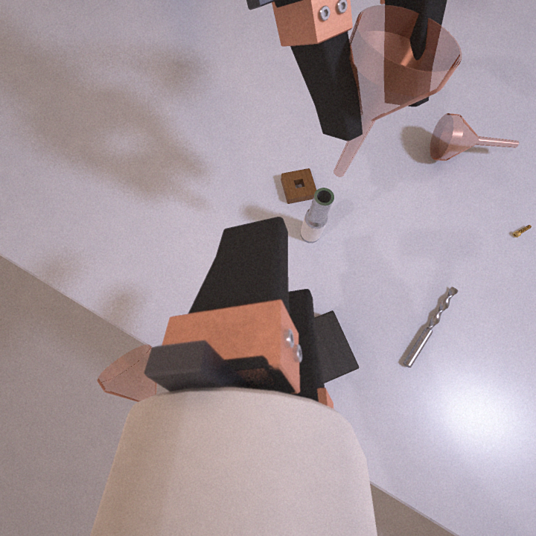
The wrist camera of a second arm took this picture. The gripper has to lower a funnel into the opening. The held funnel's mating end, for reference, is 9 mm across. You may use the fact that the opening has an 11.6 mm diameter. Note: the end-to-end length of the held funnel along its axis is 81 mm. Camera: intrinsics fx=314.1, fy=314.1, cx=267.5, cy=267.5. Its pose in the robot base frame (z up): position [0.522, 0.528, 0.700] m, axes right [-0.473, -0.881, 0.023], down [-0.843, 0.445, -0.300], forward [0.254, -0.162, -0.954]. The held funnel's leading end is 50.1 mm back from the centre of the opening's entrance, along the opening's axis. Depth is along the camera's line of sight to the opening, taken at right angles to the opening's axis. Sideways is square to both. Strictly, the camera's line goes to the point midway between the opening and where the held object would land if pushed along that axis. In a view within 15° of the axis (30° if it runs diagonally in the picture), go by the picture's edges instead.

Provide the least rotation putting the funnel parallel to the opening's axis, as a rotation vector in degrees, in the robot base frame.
[-11, -3, 0]
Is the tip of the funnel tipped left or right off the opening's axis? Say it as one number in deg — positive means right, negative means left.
-4
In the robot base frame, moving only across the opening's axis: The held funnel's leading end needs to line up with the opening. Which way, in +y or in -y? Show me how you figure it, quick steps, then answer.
Move right ≈ -3.5 mm, along [-0.77, -0.64, 0.00]
Move away from the camera ≈ 11.4 mm, along [0.64, -0.77, 0.00]
y: -3.5 × -0.64 + 11.4 × -0.77 = -6.5 mm
Answer: -y
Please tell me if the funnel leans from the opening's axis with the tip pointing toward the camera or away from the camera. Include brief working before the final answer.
Tip at (338, 172)
50 mm back along its center line: (375, 103)
If it were straight, that would be at (362, 112)
The difference has a component of 14.8 px away from the camera
At about 1.58 px/mm, that's 14.8 / 1.58 = 9.4 mm
Its top leans asin(9.4 / 50) = 11° that way, so its tip points toward the camera
Answer: toward
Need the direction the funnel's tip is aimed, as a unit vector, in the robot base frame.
[-0.06, 0.19, -0.98]
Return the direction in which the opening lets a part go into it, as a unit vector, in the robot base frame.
[0.00, 0.00, -1.00]
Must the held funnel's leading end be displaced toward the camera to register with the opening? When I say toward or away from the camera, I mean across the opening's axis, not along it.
no
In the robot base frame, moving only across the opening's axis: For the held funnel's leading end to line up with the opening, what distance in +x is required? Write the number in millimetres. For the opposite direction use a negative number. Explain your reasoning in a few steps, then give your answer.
Move right ≈ -3.5 mm, along [-0.77, -0.64, 0.00]
Move away from the camera ≈ 11.4 mm, along [0.64, -0.77, 0.00]
x: -3.5 × -0.77 + 11.4 × 0.64 = 10.0 mm
Answer: 10.0
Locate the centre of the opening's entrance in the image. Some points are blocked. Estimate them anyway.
(324, 196)
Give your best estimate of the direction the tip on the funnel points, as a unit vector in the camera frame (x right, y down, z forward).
[-0.16, 0.43, 0.89]
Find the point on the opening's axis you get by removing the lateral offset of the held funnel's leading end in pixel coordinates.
(339, 157)
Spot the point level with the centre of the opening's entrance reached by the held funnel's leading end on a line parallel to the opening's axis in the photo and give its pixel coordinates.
(323, 209)
